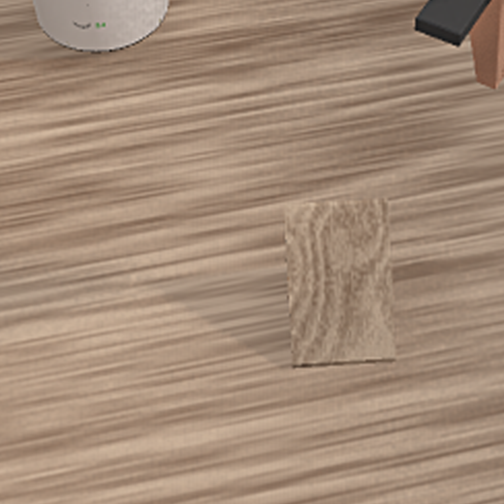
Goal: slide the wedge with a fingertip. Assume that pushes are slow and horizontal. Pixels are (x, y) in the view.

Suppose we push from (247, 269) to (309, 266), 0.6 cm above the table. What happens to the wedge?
It slides, and turns clockwise by about 25° (seen from above).
